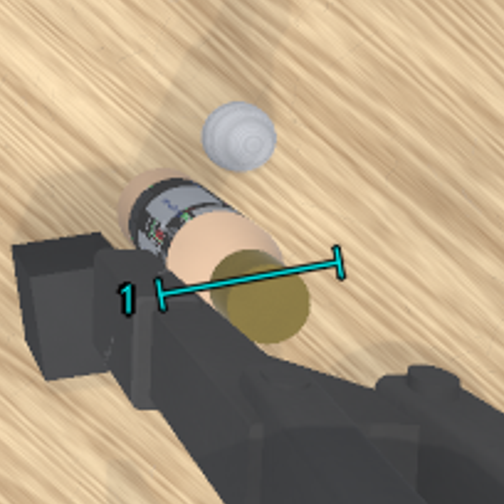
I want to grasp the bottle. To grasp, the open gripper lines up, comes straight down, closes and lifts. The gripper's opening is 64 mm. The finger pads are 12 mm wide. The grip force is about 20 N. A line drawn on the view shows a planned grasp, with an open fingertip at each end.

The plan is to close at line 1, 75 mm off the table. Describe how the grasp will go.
It's held firmly, and lifts cleanly.
